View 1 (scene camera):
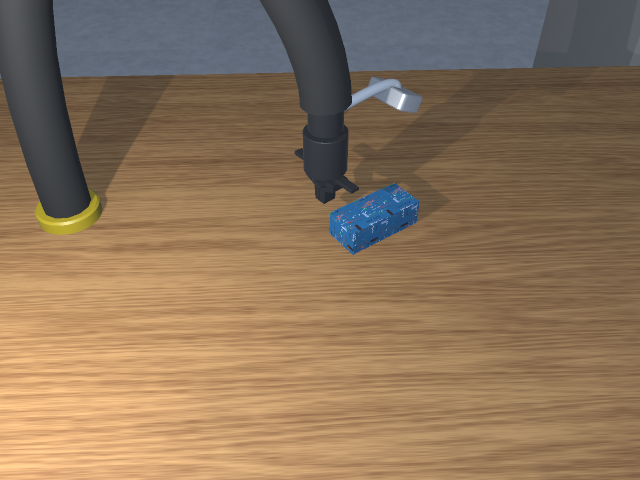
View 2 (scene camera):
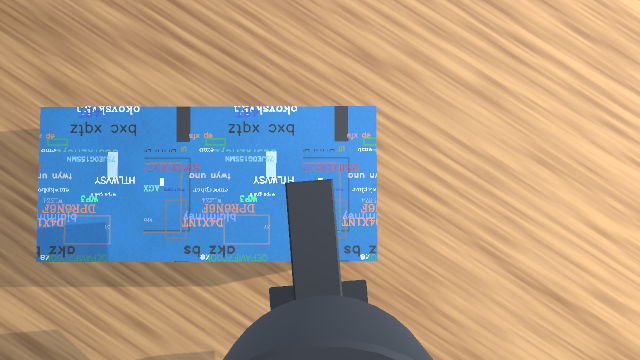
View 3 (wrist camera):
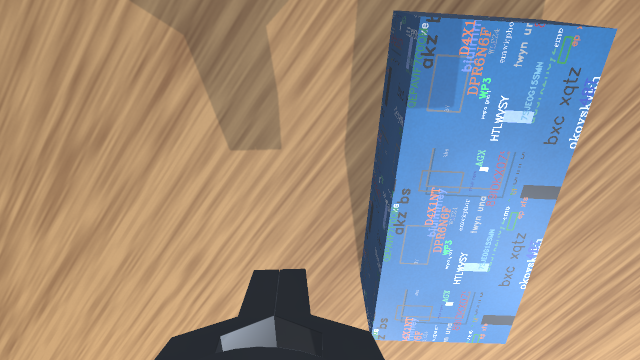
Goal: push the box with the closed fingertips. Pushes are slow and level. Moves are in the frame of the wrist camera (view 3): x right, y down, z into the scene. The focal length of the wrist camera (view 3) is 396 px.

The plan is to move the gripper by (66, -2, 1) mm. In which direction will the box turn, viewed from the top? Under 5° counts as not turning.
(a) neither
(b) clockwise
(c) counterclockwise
c

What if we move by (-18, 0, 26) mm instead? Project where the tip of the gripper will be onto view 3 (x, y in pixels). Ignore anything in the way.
(246, 274)

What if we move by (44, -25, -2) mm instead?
(398, 227)

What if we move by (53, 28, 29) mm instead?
(405, 335)

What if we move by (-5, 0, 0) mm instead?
(267, 291)
